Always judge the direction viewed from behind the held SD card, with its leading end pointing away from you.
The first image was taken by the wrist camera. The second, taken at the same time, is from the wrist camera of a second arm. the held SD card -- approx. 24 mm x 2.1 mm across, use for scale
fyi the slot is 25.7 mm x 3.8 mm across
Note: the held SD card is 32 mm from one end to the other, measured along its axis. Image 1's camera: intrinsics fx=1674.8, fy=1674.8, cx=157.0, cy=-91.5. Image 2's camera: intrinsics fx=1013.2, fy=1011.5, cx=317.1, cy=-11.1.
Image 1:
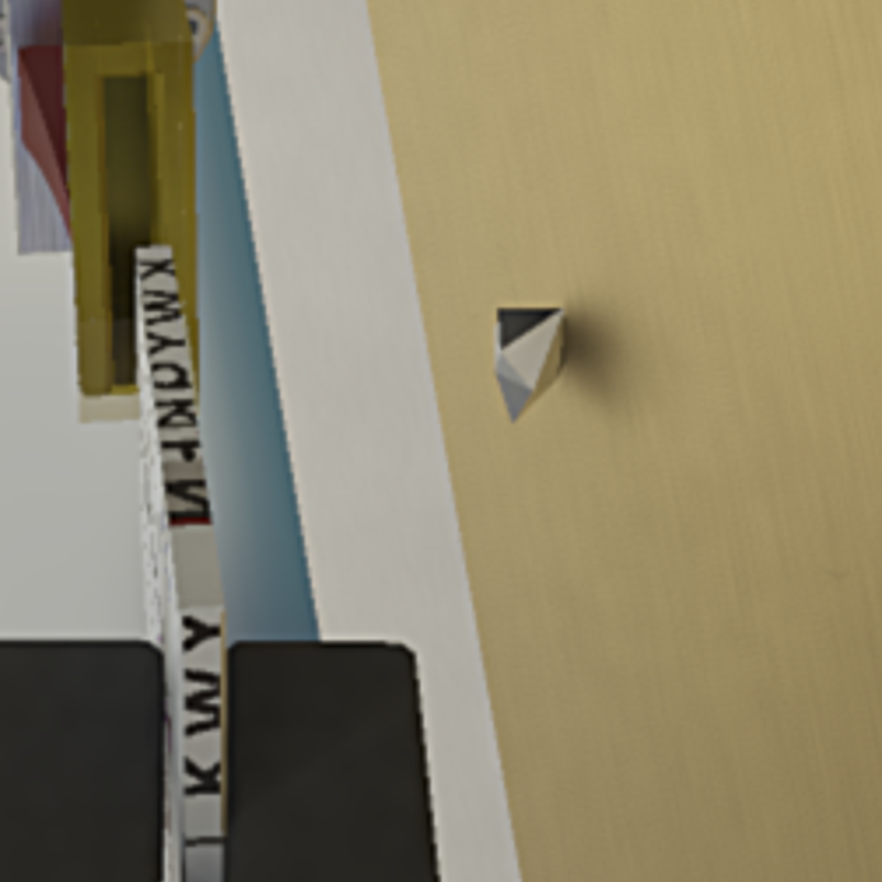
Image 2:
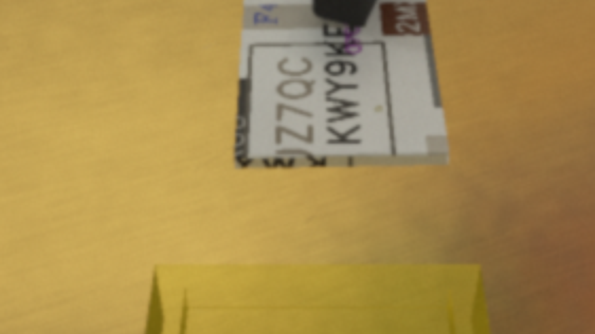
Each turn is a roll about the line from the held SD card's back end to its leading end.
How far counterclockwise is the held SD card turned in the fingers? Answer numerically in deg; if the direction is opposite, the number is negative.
0
